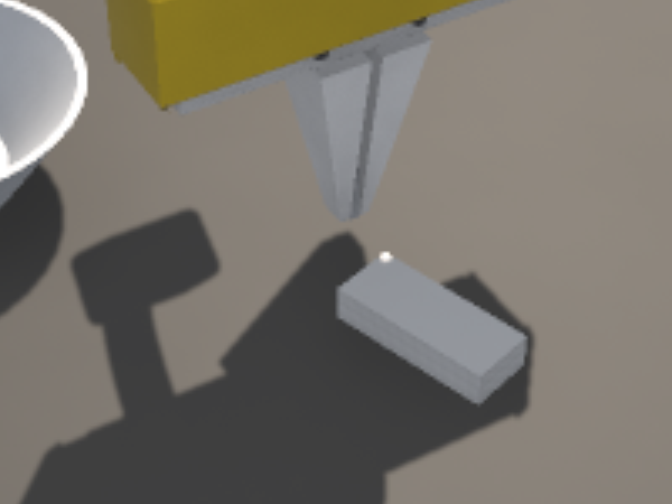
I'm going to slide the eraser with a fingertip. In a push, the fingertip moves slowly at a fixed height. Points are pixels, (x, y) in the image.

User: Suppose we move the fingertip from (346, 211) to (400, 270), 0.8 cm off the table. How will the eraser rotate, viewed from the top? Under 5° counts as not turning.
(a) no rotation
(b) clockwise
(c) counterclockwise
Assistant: a
